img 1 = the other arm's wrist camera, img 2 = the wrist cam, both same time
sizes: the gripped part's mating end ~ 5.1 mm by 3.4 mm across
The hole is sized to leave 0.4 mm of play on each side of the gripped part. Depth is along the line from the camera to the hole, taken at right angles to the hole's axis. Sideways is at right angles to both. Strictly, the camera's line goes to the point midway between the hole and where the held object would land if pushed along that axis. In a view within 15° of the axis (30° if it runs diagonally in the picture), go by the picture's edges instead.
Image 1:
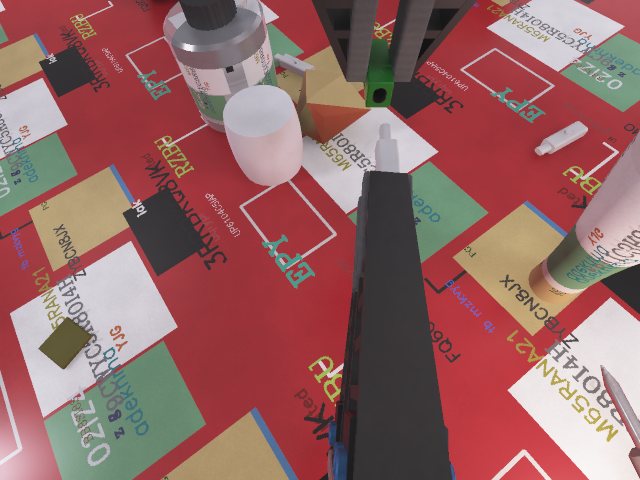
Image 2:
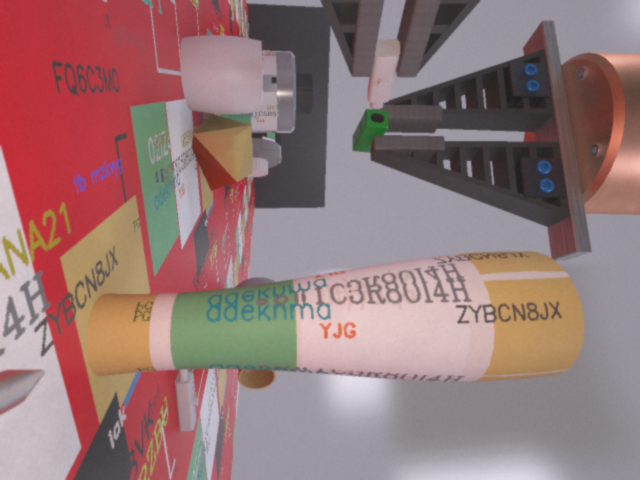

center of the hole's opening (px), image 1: (379, 96)
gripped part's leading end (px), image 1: (384, 127)
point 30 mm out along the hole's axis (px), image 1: (388, 168)
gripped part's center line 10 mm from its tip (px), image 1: (386, 155)
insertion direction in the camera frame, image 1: [0.00, -0.86, 0.50]
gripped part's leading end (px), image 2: (376, 105)
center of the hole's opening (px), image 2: (377, 117)
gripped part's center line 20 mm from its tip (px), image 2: (382, 70)
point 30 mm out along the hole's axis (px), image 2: (404, 69)
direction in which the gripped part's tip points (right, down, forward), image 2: [0.04, 0.25, 0.97]
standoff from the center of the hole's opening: 10.3 mm
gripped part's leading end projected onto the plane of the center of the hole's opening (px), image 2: (368, 119)
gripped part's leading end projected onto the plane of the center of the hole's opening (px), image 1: (381, 105)
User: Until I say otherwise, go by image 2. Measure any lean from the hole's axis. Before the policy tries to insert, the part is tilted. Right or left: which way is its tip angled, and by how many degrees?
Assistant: Right, 10 degrees
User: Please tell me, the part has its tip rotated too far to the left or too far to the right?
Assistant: Too far to the right.
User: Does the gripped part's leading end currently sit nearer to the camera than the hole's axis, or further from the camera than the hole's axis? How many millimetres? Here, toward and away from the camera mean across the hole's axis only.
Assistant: 2.8 mm nearer
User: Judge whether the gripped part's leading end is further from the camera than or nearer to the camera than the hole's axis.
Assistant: nearer
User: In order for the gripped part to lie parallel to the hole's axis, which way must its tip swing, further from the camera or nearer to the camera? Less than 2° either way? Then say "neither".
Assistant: nearer
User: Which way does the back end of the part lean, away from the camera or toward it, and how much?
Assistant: Toward the camera, 5 degrees.
